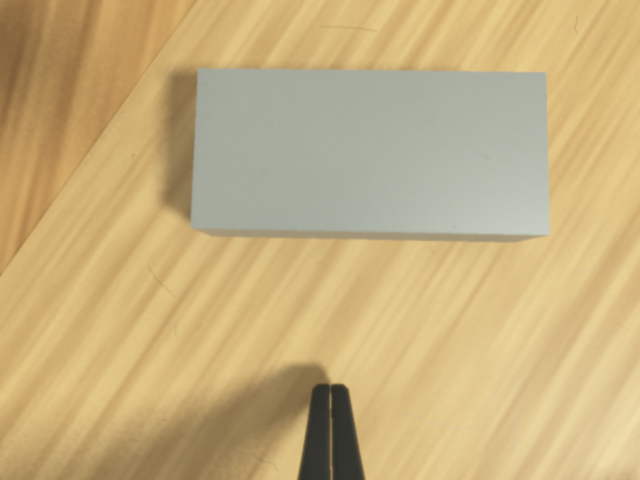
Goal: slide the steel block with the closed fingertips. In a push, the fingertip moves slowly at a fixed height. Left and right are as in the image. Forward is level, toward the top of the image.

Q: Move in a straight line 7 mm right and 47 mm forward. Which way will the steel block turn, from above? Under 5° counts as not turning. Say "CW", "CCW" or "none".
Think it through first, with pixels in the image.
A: The push goes from (330, 391) to (360, 184).
In the image, it goes mostly up.
The center of mass is at (366, 161). Projected to the push's height, it's at (364, 165).
The push's line passes through the center of mass.
Pushing up, through the center of mass, slides it with almost no turn.
Answer: none

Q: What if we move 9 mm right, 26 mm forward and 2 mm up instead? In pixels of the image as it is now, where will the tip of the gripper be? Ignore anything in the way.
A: (372, 273)

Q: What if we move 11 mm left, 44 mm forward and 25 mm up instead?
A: (265, 170)
